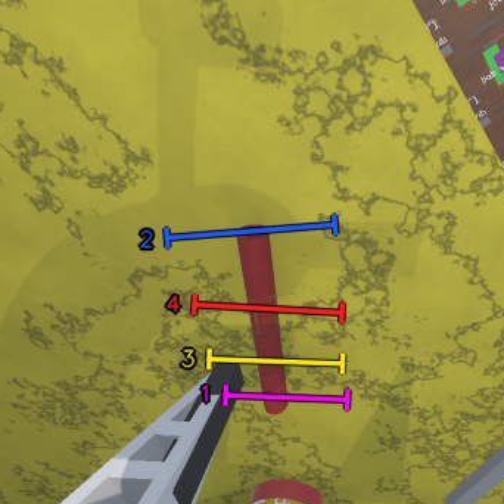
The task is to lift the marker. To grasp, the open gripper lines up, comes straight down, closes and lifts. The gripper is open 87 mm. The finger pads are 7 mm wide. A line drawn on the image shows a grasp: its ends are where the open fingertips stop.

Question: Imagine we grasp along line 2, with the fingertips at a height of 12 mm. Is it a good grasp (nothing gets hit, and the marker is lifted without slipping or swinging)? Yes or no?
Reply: No
